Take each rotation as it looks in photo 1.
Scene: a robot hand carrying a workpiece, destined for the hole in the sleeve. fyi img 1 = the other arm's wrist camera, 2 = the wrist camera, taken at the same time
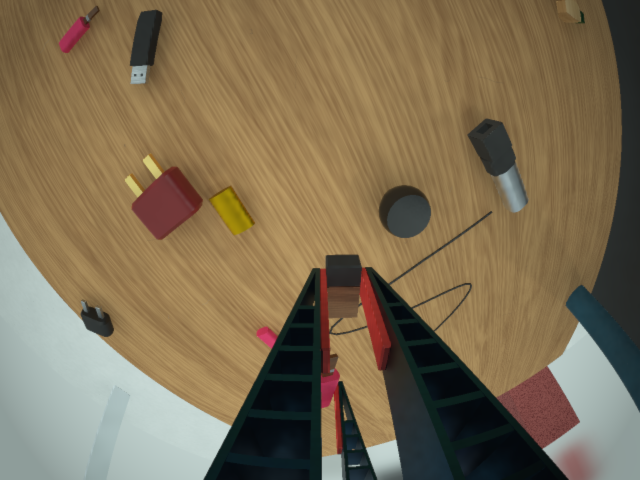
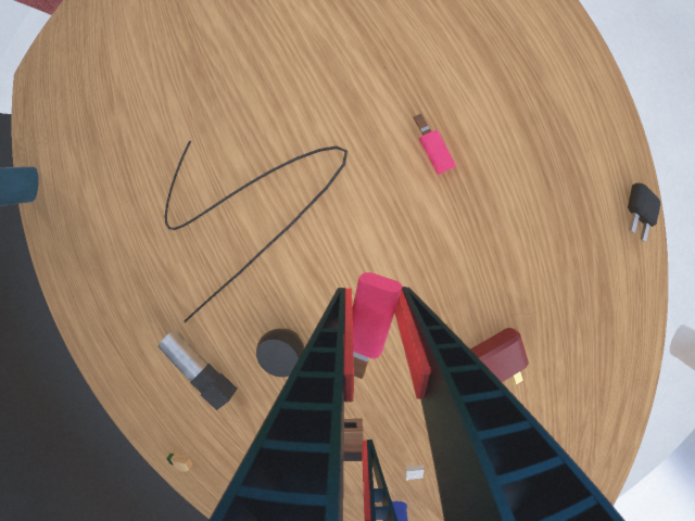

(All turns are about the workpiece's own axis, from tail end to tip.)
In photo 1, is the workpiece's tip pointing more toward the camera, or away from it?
Toward
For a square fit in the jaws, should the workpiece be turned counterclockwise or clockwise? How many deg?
Clockwise, 24°
